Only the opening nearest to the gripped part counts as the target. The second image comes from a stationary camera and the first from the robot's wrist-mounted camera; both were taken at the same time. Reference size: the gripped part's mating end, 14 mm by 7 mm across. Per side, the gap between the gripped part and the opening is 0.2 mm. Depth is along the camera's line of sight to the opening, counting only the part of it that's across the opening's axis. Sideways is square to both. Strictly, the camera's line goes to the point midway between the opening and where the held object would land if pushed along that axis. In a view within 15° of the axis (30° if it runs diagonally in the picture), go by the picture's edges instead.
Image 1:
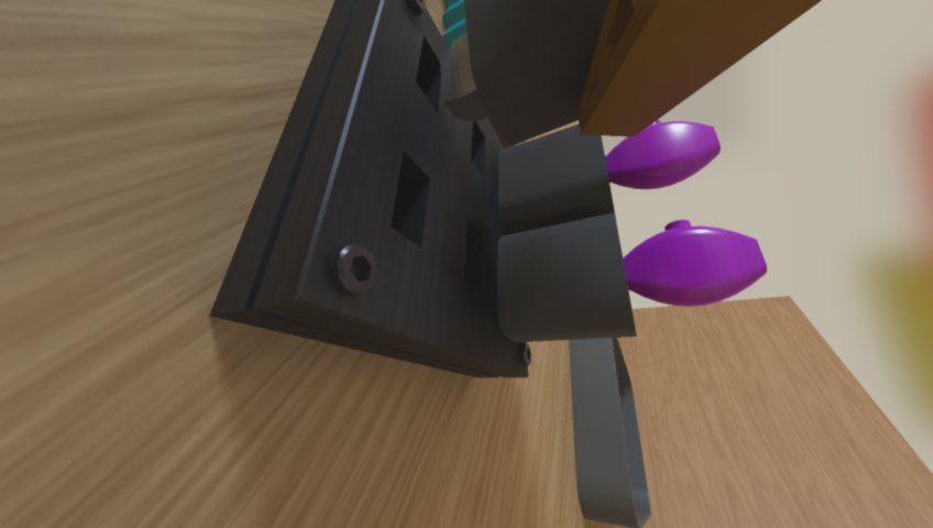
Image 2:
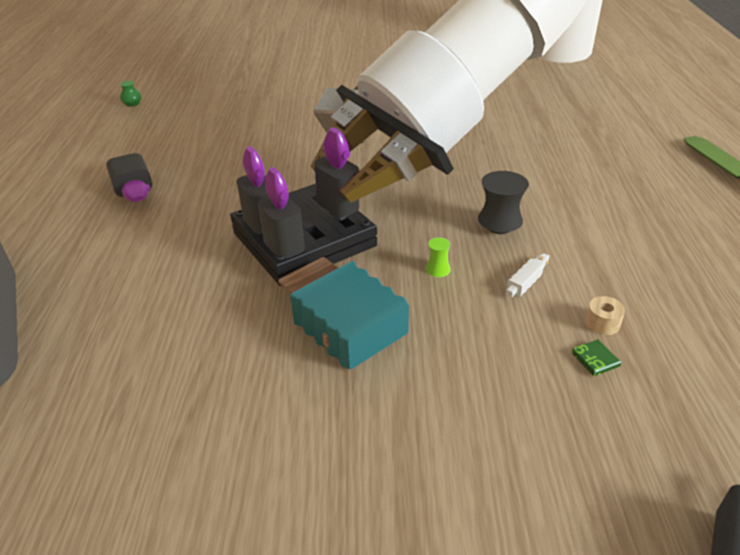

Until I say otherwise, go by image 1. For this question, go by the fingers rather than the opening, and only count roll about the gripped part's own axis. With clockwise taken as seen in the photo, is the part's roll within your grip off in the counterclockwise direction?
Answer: Yes
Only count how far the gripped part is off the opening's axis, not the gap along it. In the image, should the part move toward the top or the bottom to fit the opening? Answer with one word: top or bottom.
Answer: top
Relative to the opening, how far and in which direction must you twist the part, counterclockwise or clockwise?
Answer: Twist it 10° clockwise.
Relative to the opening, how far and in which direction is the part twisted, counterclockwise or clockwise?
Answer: It's twisted 10° counterclockwise.
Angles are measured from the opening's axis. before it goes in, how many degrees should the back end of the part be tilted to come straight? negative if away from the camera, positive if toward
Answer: +2°
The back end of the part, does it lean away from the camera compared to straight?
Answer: Yes
